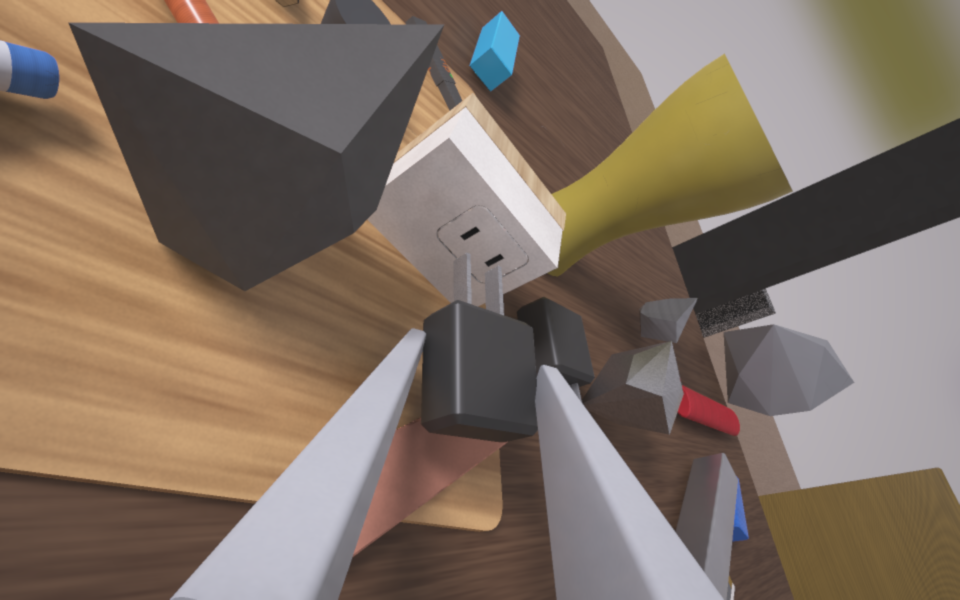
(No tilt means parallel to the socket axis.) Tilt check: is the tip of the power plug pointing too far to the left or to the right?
left

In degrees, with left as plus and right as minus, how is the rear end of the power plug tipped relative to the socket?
-17°

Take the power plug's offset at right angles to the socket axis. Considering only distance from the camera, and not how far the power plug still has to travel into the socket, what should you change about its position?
Move it farther from the camera

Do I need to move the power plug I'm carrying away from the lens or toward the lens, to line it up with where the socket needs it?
I need to move it away from the lens.

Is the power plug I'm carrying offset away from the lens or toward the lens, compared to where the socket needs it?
It's offset toward the lens.

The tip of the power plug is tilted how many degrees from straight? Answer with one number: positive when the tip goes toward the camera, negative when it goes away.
+19°

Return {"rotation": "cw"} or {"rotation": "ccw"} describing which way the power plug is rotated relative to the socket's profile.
{"rotation": "ccw"}

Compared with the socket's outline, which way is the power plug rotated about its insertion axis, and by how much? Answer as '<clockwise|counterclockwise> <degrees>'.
counterclockwise 7

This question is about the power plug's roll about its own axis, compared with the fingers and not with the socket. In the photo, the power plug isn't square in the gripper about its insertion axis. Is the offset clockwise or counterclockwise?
Clockwise

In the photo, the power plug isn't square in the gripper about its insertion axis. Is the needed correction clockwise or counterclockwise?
Counterclockwise

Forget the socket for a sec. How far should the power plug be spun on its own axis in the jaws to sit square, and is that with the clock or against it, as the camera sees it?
31 degrees against the clock
